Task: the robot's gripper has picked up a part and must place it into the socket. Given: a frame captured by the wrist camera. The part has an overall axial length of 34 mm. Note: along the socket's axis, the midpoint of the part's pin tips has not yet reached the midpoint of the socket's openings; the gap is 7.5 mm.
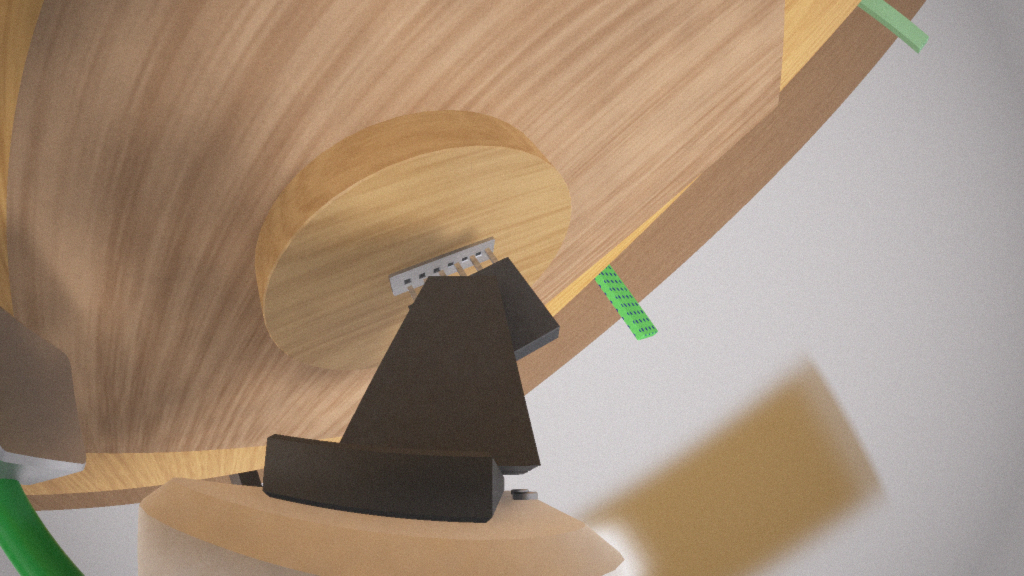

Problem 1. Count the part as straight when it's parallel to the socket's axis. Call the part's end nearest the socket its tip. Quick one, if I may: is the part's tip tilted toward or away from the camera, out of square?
Away

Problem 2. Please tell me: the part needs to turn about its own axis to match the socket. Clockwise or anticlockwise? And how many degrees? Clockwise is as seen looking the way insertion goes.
7° clockwise

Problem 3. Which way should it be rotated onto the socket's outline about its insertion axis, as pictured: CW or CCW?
CW

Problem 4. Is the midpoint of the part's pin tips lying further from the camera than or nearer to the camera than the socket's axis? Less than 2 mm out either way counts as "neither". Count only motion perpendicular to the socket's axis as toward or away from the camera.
Nearer
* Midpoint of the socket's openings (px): (444, 267)
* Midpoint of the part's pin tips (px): (448, 268)
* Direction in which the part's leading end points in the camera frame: [-0.50, -0.70, 0.50]
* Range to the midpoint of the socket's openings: 13.0 cm
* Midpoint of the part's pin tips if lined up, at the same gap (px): (453, 285)
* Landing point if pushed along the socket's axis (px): (438, 249)
